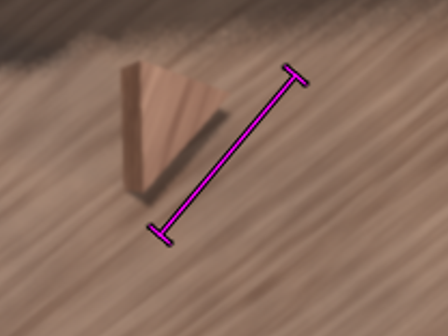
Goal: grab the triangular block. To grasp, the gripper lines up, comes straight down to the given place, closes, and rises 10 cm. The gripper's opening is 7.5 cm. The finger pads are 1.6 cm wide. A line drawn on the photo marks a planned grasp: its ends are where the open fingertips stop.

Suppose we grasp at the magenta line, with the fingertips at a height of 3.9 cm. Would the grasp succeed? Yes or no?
No
